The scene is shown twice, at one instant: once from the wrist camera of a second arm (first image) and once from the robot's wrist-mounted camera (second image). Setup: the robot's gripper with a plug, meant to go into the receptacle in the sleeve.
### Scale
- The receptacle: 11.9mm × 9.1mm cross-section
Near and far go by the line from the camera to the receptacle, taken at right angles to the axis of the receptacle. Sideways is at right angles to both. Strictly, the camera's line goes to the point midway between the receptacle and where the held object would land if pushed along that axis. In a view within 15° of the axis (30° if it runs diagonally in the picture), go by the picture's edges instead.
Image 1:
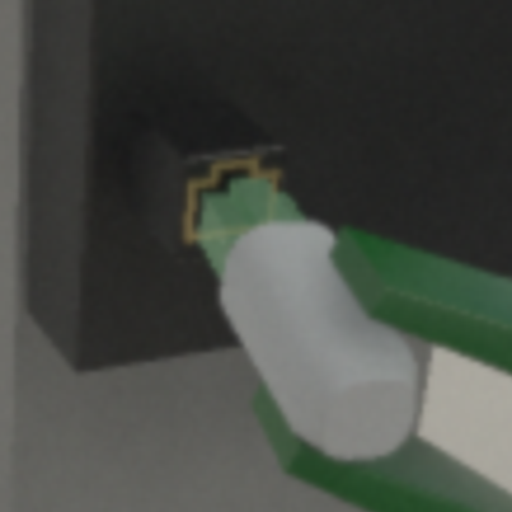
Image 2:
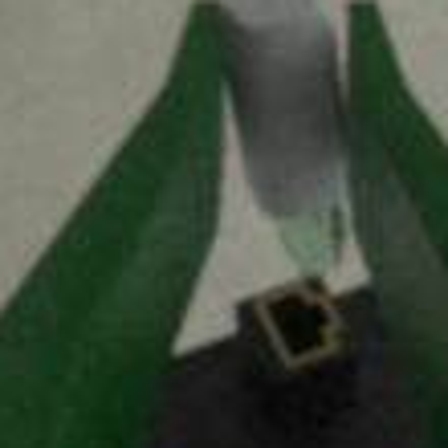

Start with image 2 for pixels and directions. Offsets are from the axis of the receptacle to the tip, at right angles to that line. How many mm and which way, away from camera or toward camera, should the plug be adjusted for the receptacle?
5.8 mm toward the camera.
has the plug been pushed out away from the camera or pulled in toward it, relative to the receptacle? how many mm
pushed out away from the camera, 5.8 mm
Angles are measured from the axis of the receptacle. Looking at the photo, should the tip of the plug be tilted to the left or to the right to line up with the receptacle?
To the left.
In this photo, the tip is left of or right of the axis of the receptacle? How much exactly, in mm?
Right, 2.0 mm
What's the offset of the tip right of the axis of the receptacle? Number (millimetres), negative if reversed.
2.0
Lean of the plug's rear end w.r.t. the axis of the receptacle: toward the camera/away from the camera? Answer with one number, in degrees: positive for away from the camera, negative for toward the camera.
5
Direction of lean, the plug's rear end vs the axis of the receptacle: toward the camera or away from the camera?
Away
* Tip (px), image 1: [242, 215]
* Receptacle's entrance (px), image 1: [231, 205]
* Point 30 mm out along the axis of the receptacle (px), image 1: [328, 298]
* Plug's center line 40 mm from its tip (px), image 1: [342, 376]
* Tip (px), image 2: [309, 250]
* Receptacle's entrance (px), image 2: [296, 323]
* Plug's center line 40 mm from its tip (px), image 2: [279, 54]
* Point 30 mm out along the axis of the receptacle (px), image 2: [297, 206]
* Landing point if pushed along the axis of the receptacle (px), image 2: [308, 294]
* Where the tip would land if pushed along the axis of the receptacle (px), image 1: [205, 181]
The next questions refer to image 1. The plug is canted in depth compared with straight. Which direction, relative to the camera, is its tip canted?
Away from the camera
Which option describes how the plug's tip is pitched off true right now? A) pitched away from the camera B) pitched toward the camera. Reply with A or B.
A
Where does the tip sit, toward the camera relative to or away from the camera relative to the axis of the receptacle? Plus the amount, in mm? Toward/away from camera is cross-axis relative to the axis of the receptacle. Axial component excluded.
Toward, 6.2 mm
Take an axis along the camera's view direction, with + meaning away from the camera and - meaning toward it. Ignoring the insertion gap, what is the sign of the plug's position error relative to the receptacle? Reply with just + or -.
-
